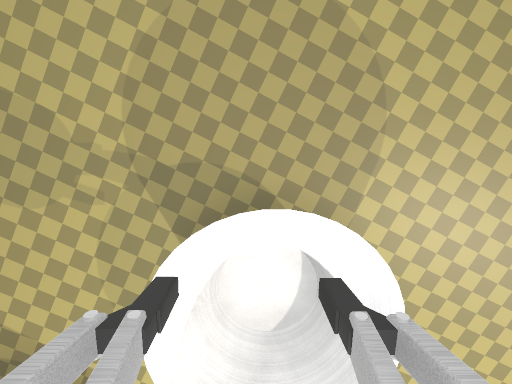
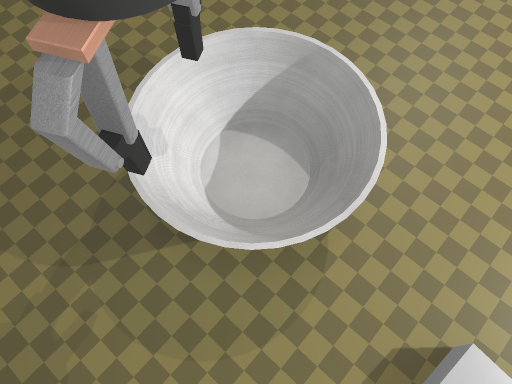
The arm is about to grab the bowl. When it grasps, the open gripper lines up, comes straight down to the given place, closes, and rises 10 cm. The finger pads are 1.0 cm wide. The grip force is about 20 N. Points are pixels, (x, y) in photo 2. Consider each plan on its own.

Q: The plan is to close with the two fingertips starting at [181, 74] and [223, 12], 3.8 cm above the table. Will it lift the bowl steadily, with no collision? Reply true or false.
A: false

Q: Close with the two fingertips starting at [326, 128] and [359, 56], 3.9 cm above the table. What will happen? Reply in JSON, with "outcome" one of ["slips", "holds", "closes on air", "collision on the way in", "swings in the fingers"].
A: {"outcome": "swings in the fingers"}
